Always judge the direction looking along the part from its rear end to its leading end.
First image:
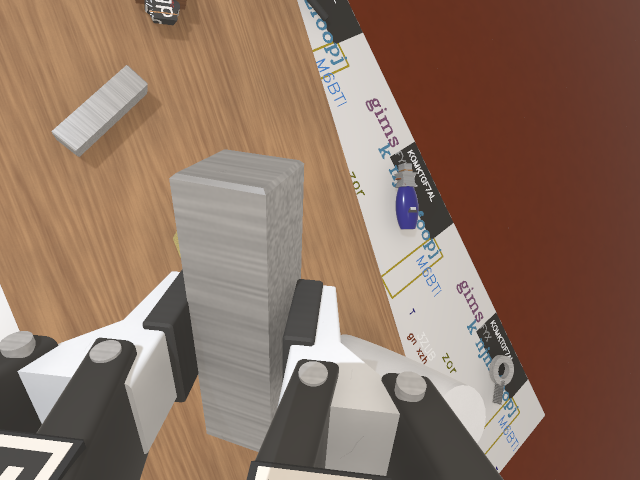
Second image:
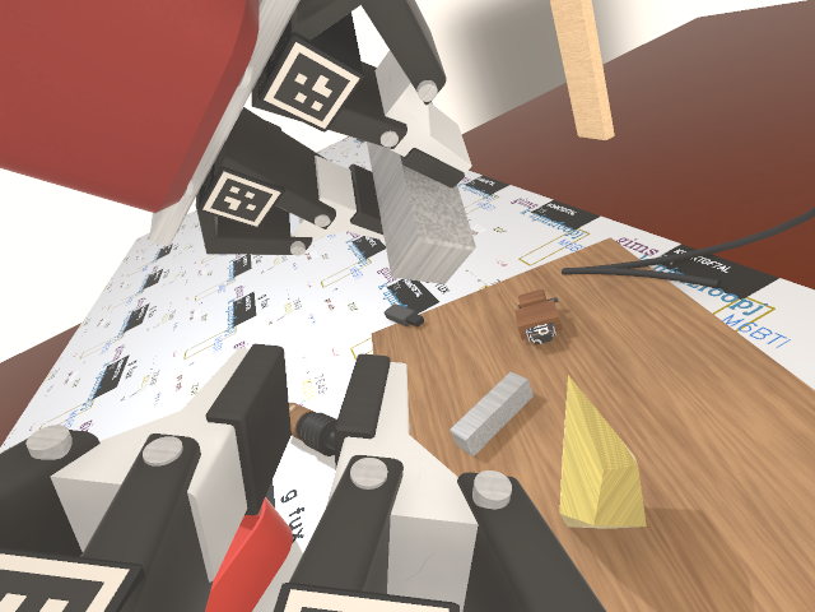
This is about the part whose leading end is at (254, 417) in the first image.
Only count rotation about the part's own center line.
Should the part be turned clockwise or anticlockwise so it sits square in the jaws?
Anticlockwise
